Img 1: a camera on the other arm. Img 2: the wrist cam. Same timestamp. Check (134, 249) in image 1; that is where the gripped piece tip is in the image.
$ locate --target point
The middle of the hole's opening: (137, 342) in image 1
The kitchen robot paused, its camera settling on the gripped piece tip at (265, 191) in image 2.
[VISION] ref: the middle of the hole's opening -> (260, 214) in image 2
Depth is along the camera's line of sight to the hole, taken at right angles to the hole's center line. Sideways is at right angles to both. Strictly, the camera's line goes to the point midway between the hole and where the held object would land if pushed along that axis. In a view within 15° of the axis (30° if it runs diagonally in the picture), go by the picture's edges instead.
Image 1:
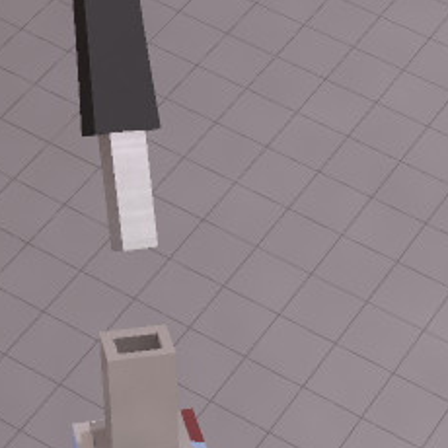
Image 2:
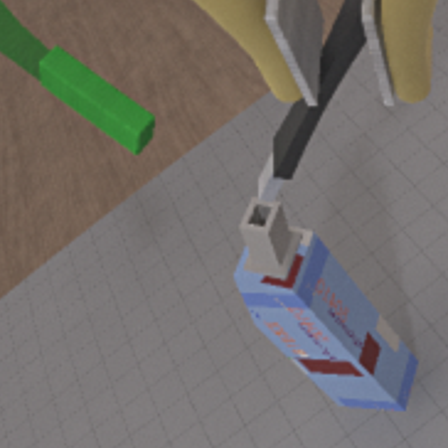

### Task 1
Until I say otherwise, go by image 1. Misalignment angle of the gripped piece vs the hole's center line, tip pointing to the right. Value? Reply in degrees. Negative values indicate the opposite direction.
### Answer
4
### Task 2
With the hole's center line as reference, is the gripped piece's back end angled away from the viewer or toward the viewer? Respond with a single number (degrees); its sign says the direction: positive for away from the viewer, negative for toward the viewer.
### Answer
26
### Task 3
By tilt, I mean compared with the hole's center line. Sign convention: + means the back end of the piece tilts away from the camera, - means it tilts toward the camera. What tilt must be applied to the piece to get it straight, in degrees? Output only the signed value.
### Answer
-26
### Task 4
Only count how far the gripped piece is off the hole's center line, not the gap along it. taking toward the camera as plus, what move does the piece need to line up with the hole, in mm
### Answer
+4.3 mm
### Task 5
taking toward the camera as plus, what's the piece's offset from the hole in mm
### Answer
-4.3 mm
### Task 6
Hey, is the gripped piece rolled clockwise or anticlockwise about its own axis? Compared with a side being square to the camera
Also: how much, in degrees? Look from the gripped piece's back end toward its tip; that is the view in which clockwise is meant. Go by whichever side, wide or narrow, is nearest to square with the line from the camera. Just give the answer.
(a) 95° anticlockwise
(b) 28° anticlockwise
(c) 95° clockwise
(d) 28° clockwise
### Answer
b
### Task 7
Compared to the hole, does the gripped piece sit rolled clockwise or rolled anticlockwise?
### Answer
Anticlockwise
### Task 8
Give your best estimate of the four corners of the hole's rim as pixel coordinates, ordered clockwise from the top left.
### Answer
(113, 337), (155, 332), (161, 347), (118, 353)
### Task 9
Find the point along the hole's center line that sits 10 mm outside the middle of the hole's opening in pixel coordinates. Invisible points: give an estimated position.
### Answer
(133, 276)
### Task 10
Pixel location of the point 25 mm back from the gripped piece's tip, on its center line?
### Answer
(111, 49)
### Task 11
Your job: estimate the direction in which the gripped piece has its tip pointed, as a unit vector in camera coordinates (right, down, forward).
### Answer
[0.11, 0.96, 0.24]
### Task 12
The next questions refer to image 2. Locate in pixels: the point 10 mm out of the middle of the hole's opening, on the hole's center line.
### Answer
(251, 189)
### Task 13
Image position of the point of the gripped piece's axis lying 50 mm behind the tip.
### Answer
(333, 61)
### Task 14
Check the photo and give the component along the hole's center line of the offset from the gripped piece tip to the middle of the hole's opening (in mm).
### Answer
11.6 mm
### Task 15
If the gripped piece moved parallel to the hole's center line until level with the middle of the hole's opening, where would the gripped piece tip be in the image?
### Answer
(275, 220)
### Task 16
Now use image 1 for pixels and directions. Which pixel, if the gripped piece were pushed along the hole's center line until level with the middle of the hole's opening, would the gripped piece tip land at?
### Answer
(138, 325)
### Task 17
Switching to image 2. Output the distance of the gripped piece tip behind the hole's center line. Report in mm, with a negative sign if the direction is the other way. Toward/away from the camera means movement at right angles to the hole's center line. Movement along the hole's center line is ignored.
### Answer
-3.2
